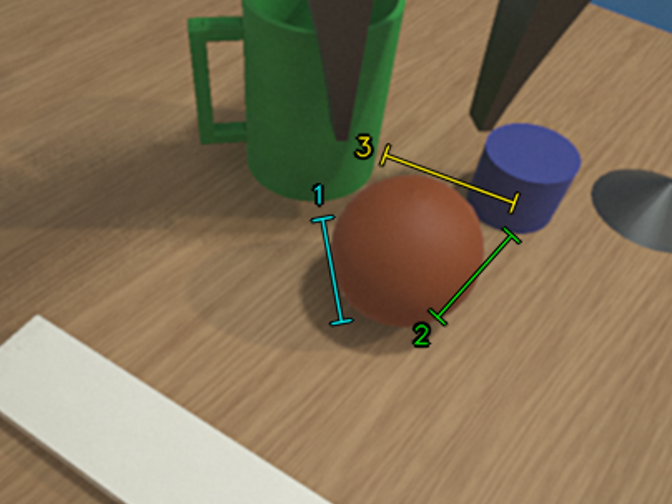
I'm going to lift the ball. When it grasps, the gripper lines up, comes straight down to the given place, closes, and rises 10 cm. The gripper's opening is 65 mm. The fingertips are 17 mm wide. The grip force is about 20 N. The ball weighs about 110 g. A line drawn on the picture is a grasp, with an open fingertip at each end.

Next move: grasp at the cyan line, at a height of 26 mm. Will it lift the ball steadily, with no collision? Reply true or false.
false
